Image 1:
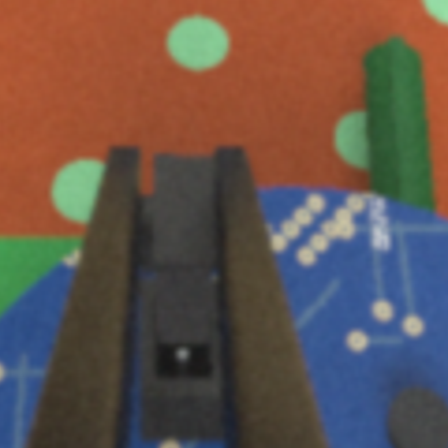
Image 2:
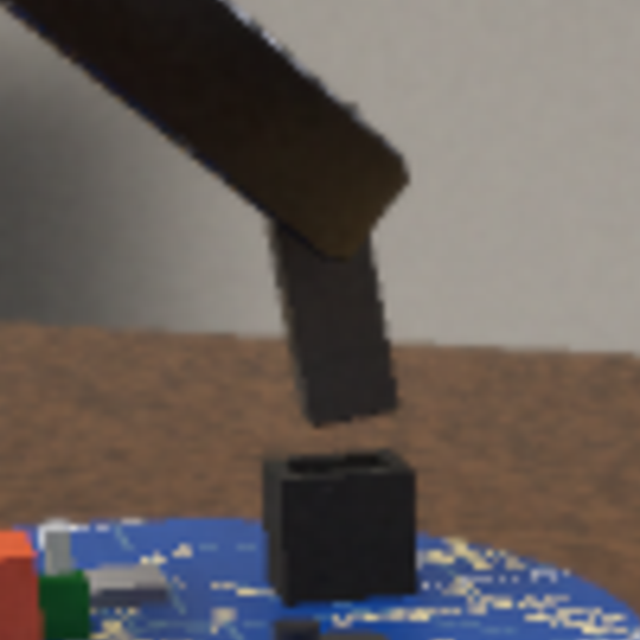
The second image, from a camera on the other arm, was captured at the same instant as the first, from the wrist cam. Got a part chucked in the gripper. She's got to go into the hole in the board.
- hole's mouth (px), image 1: (183, 334)
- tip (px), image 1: (182, 301)
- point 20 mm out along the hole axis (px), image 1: (183, 238)
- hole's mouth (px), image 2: (336, 463)
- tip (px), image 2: (350, 415)
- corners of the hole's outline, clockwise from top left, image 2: (281, 460), (377, 453), (392, 467), (294, 474)
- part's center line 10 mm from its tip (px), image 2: (330, 302)
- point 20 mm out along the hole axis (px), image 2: (328, 233)
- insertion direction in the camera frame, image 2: [0.01, 0.94, 0.35]
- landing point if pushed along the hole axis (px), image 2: (352, 462)
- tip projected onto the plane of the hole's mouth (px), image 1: (182, 321)

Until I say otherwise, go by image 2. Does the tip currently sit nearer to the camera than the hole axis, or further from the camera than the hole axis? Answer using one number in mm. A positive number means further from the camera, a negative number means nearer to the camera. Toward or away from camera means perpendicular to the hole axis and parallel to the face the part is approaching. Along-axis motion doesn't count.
0.3

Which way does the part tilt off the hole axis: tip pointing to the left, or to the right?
right

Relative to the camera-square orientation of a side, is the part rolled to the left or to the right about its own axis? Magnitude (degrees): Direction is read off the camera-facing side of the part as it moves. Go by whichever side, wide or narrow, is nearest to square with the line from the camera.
Can't tell exactly from this view: somewhere between 11° left and 22° right. I'd look again from closer, or from another side.

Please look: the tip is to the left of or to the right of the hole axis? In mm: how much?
right, 1.4 mm

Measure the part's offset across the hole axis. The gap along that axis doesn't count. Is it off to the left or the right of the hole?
right

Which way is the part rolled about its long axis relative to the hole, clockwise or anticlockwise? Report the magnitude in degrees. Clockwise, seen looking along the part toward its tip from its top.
clockwise, 1°

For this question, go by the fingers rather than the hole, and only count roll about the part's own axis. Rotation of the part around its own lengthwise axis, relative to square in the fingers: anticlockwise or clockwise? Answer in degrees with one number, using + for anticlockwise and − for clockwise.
0

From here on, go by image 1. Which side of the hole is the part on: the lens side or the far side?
the far side

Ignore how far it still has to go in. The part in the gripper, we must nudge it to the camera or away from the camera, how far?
To the camera, 1.4 mm.
